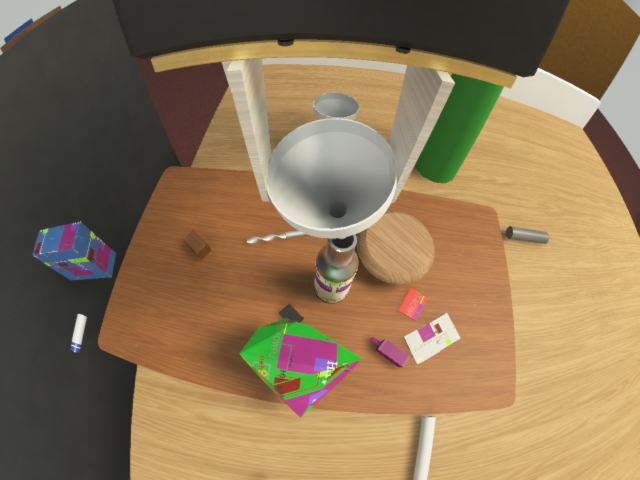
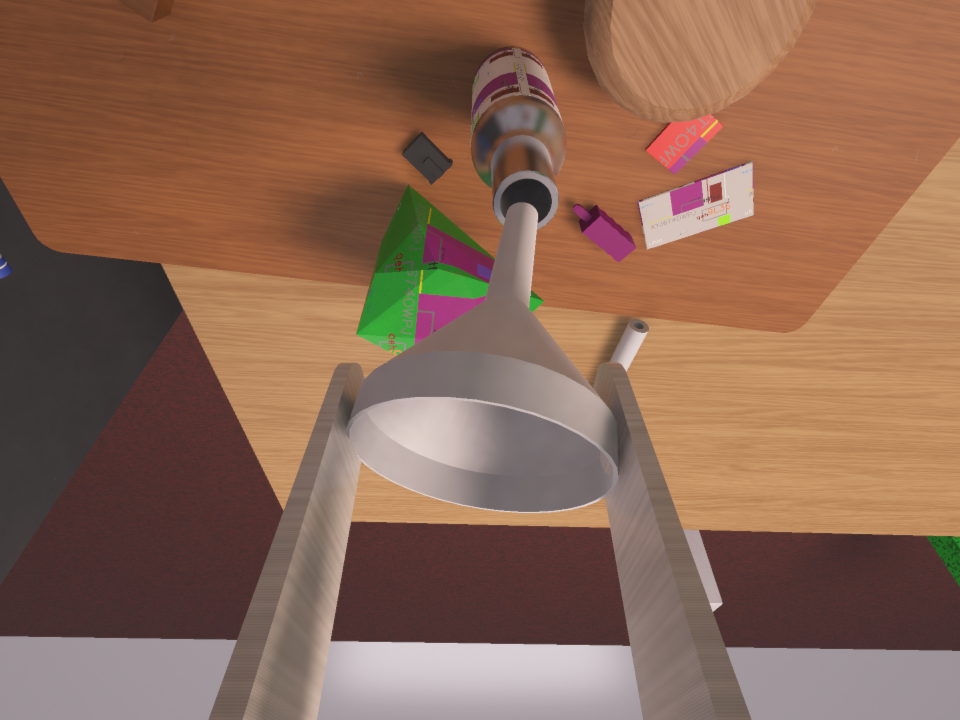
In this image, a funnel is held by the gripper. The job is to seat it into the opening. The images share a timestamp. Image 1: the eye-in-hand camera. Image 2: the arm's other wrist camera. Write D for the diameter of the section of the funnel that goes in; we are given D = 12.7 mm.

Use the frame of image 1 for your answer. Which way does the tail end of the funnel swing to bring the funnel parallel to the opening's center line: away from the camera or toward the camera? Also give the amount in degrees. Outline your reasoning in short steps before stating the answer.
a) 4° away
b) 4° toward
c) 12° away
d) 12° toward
Leading end at [341, 232]
50 mm back along its center line: [336, 202]
If it were straight, that would be at [349, 189]
The difference has a component of 14.0 px toward the camera
At about 1.37 px/mm, that's 14.0 / 1.37 = 10.2 mm
Its tail end leans asin(10.2 / 50) = 12° that way, so its leading end points away from the camera
Answer: c
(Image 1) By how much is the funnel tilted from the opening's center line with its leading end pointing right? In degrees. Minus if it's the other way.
7
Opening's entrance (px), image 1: [342, 238]
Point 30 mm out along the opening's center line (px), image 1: [347, 216]
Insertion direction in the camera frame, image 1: [-0.04, 0.47, 0.88]
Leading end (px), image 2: [522, 215]
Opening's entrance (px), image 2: [525, 203]
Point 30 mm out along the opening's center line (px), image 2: [532, 253]
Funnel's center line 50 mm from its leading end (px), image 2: [501, 337]
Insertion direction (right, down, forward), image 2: [0.00, -0.72, 0.70]
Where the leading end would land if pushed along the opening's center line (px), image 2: [520, 202]
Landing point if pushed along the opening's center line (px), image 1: [340, 237]
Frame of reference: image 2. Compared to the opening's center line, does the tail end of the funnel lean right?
No
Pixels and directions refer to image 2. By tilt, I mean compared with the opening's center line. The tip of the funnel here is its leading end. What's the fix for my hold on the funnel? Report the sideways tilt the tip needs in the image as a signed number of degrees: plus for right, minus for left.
-11°
